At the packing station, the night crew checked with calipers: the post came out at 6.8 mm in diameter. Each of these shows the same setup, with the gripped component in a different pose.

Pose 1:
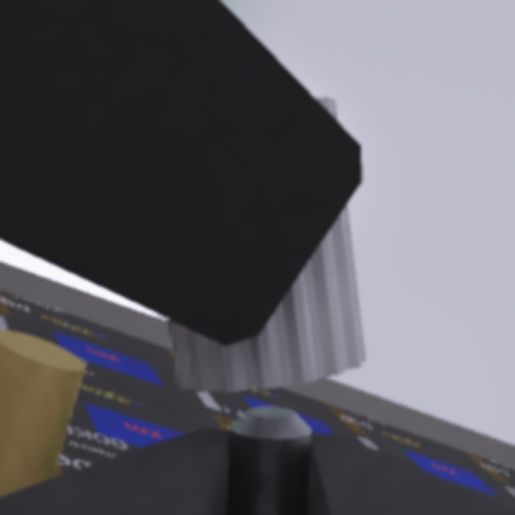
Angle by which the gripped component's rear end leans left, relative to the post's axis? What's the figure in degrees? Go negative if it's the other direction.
10
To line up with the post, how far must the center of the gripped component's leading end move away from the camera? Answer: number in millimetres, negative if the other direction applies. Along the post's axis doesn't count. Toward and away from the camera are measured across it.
-1.7
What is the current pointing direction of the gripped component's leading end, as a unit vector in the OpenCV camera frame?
[0.11, 0.97, 0.20]

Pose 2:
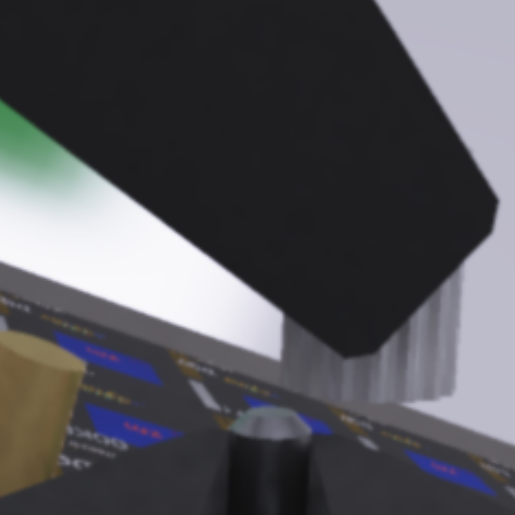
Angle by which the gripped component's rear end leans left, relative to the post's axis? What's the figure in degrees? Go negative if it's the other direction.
0
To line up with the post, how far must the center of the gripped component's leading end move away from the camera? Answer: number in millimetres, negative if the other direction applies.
-8.5
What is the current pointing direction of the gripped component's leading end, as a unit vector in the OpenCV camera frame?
[-0.06, 0.98, 0.19]

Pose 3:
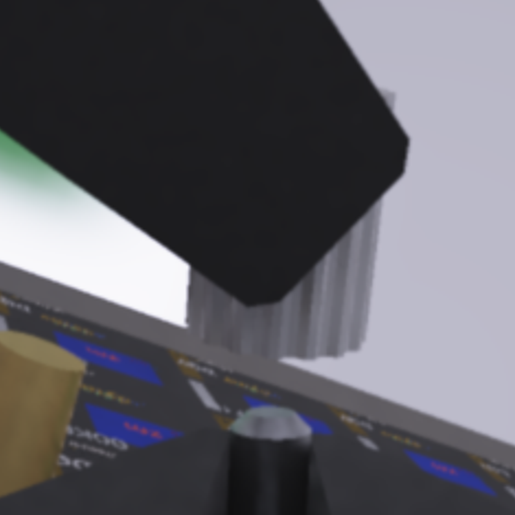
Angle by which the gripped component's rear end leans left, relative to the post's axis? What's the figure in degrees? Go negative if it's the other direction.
-3
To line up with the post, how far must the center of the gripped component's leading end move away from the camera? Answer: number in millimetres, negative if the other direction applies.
-7.2
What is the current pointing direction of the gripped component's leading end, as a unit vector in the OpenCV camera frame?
[-0.12, 0.94, 0.33]

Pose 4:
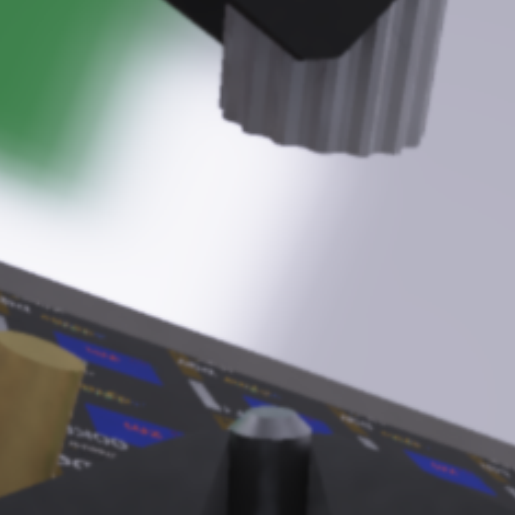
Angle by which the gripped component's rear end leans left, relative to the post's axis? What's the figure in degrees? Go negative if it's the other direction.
-4
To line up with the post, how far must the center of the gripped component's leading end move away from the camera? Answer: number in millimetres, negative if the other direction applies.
2.2
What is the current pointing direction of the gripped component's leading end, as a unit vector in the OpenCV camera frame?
[-0.15, 0.86, 0.49]
